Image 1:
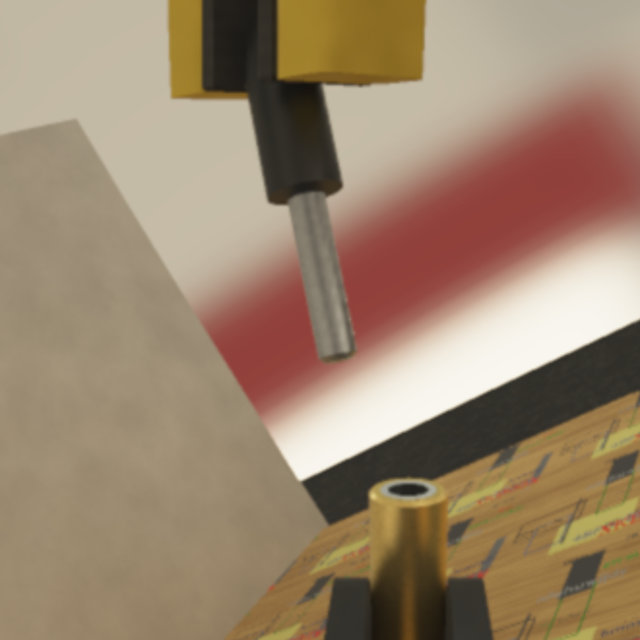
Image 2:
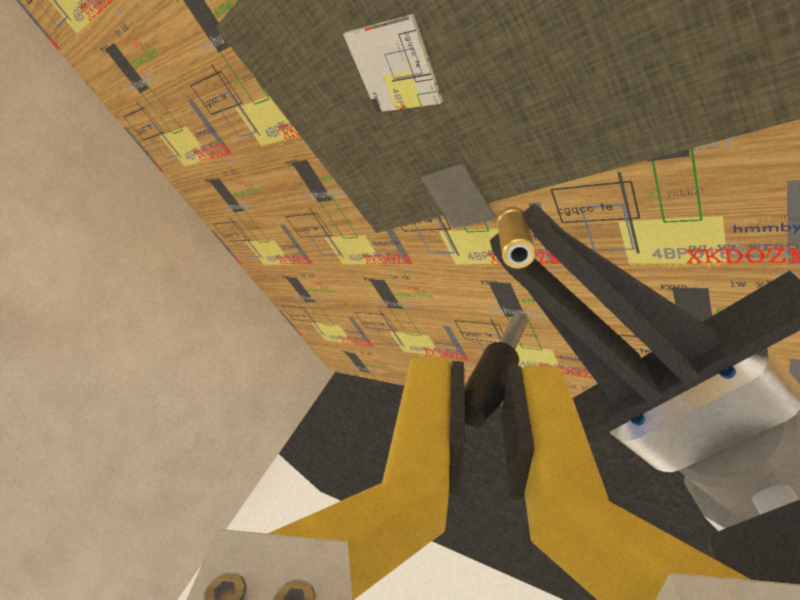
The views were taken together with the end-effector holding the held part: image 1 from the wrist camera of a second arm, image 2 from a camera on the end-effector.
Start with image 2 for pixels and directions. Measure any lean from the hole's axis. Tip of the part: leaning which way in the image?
Right
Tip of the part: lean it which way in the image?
Left
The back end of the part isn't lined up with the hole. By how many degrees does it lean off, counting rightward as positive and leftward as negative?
-18°
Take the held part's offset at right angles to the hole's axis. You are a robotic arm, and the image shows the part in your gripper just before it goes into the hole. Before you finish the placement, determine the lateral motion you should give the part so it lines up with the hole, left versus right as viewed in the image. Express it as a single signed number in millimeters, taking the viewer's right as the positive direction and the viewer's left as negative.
+2.7 mm
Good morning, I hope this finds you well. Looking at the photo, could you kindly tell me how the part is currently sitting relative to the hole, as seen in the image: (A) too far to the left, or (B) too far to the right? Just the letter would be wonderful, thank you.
A
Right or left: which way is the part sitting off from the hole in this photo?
left
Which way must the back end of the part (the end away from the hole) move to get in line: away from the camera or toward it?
Away from the camera
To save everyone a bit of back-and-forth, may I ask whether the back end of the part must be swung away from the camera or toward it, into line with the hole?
Away
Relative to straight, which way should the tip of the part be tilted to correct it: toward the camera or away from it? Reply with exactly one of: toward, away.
toward
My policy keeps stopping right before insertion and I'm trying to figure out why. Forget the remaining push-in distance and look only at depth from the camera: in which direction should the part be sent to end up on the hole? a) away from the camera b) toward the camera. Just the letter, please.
b
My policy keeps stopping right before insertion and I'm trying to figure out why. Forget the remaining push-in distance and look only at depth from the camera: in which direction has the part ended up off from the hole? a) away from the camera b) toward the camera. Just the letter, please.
a
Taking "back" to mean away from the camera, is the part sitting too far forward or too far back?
too far back
